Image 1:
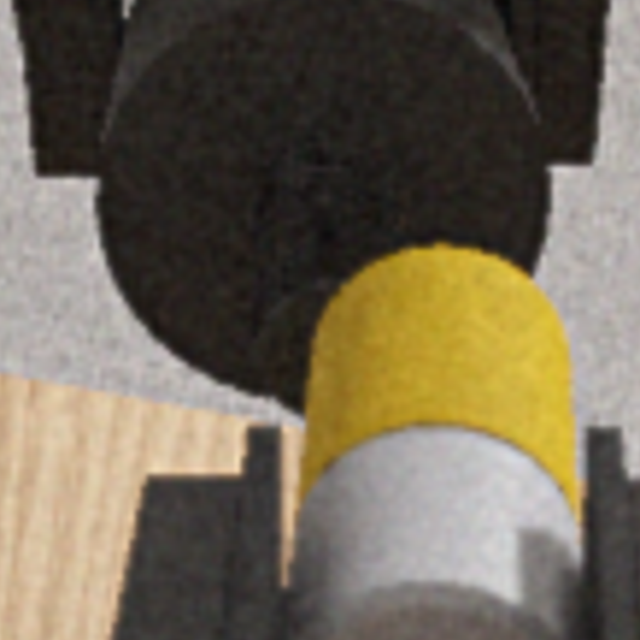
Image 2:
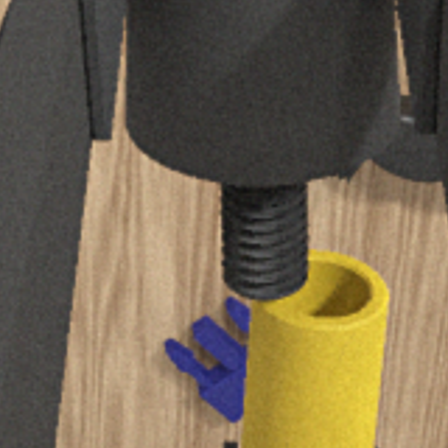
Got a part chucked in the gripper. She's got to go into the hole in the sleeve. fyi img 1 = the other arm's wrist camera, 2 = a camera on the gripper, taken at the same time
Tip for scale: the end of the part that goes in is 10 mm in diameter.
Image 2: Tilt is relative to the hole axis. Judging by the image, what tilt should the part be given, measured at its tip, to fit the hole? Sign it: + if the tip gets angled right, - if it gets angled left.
-5°

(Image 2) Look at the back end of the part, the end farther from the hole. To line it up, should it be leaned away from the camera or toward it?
Away

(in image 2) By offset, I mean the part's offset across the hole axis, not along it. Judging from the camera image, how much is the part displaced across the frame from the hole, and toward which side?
6.3 mm toward the left
